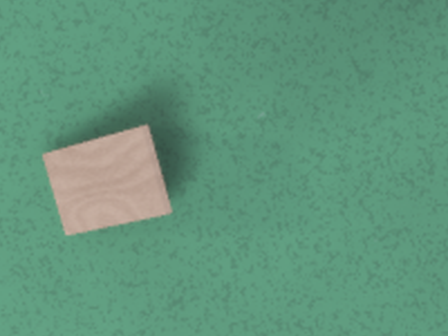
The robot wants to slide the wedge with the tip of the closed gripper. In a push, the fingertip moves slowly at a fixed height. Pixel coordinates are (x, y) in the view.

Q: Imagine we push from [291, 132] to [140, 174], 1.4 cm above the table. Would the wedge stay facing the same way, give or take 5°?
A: Yes
